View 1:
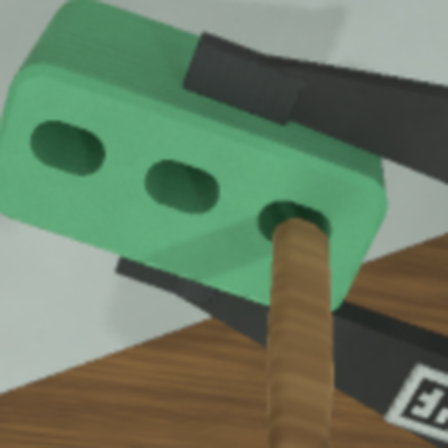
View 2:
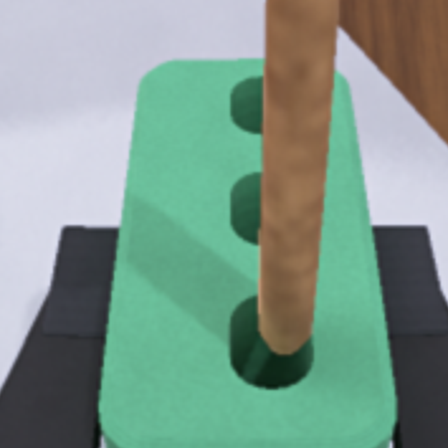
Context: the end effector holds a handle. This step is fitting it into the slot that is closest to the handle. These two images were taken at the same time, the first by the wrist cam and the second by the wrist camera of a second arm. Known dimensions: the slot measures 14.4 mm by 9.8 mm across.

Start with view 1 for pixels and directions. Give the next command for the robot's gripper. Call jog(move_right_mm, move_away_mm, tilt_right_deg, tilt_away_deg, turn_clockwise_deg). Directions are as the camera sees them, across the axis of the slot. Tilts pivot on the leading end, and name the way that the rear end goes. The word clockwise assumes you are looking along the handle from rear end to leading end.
jog(-1.3, 1.0, 0, 0, 0)

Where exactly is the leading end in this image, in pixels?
[301, 229]

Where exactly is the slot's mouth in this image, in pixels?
[294, 226]

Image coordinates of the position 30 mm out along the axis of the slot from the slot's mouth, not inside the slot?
[292, 320]

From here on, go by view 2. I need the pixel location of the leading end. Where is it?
[283, 332]

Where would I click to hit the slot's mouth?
[271, 339]

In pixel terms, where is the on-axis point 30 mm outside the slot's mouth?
[279, 146]

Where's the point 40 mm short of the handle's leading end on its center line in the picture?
[299, 43]

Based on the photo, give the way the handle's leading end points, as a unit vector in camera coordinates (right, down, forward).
[0.00, 0.79, 0.61]

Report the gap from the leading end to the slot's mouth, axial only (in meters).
0.0024 m

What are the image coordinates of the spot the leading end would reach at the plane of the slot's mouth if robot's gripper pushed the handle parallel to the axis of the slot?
[283, 345]

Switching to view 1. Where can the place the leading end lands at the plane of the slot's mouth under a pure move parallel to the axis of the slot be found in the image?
[301, 222]

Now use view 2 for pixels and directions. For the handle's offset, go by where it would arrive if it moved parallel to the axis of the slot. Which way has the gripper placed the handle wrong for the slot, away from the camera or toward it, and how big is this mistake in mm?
Toward the camera, 0.8 mm.

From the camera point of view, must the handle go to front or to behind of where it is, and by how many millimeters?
To behind, 0.8 mm

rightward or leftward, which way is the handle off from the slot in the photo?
rightward

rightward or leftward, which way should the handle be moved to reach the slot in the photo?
leftward
